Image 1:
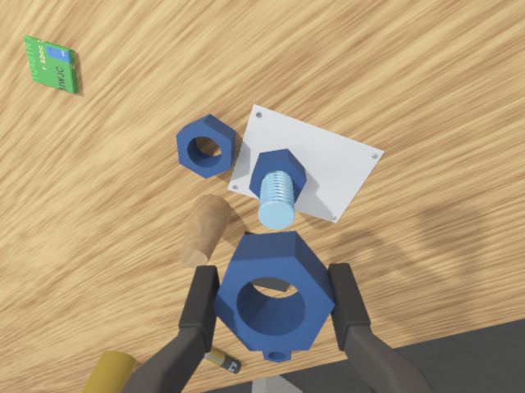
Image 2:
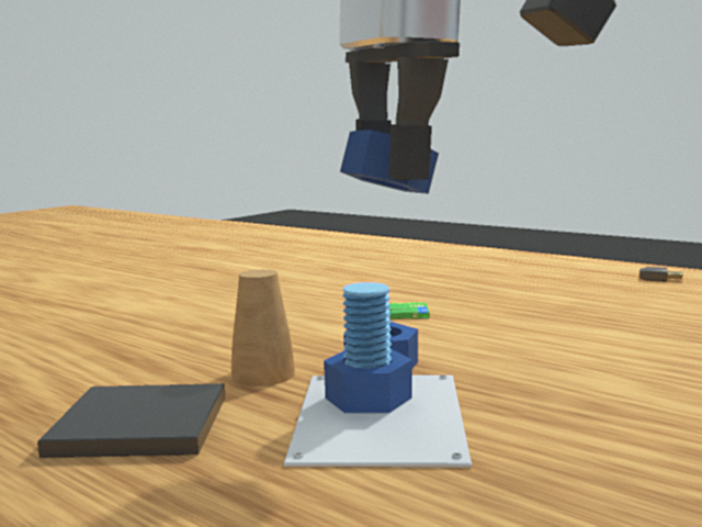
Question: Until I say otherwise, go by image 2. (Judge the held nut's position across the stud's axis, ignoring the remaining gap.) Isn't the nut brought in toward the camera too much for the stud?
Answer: No
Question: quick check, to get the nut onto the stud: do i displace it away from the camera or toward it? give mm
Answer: toward the camera, 3 mm
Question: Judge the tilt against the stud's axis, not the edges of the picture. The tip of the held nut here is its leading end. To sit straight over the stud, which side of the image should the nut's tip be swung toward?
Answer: Right
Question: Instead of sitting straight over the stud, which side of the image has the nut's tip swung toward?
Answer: Left
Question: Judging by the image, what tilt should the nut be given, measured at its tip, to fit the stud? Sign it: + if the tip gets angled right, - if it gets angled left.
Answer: 15°
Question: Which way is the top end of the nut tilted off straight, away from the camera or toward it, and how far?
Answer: Away from the camera, 10 degrees
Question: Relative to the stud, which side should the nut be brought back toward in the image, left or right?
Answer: Left
